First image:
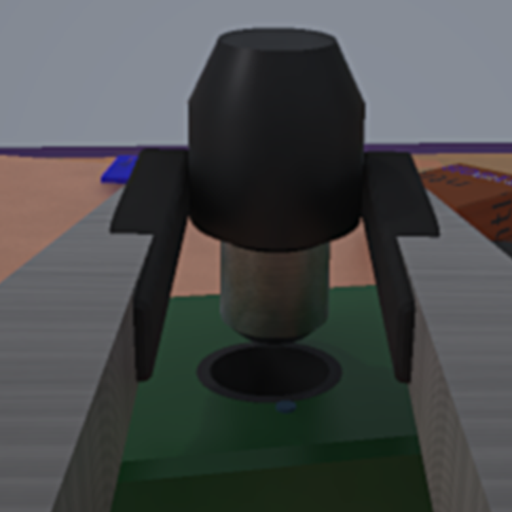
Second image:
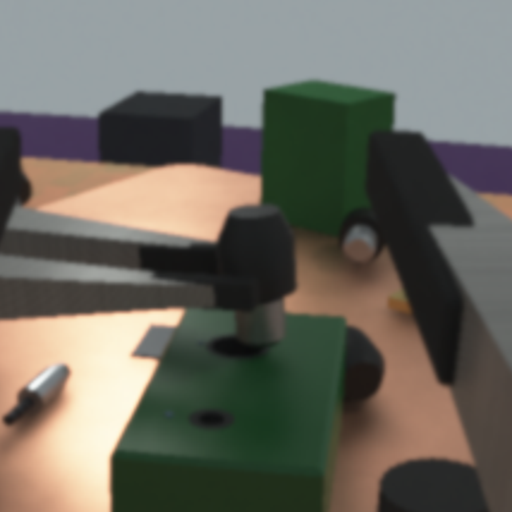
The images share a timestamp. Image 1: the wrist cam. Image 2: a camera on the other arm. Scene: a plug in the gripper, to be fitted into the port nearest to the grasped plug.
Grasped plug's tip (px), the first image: (274, 326)
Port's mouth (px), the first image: (269, 370)
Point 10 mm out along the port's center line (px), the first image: (270, 285)
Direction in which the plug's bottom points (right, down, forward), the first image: [-0.02, 0.94, 0.35]
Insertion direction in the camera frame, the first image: [-0.02, 0.96, 0.27]
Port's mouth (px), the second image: (237, 346)
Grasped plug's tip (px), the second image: (261, 341)
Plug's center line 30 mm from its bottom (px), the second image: (254, 226)
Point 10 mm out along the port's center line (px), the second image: (238, 309)
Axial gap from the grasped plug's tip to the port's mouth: 3 mm
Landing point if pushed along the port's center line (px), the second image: (261, 350)
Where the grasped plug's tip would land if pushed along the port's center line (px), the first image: (274, 347)
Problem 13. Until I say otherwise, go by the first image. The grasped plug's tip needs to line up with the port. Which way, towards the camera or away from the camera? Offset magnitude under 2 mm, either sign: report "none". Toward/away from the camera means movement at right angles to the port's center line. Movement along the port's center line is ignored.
Towards
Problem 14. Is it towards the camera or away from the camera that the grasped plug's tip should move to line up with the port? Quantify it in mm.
Towards, 6 mm
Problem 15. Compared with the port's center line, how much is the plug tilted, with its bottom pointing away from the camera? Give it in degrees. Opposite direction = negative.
+5
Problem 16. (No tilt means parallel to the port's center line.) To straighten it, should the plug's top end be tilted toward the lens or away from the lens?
Away from the lens, 5 degrees.
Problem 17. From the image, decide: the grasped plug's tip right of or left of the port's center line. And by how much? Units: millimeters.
Right, 1 mm
